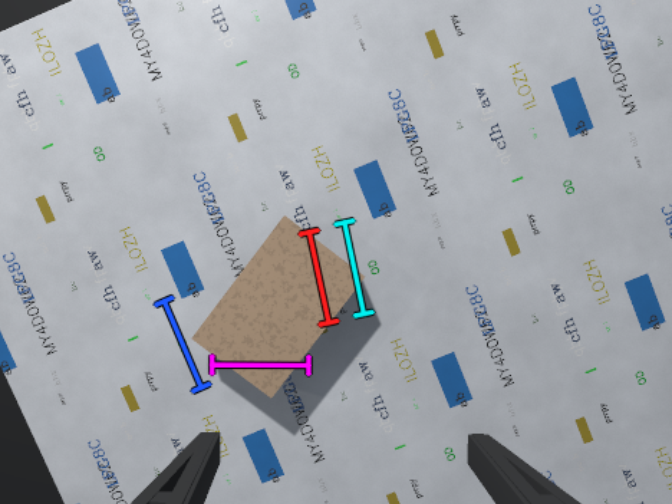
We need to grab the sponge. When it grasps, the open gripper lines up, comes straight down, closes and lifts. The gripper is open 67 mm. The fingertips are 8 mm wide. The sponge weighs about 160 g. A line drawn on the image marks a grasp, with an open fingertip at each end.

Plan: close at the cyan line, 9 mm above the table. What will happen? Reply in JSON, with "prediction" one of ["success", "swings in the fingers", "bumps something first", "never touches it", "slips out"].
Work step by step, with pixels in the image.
Open fingertips: (344, 222) and (363, 313)
Way in: clear.
The fingers overlap it by 20 mm from their tips.
They meet a corner or a slope.
That's too steep for friction to hold.
Answer: {"prediction": "slips out"}
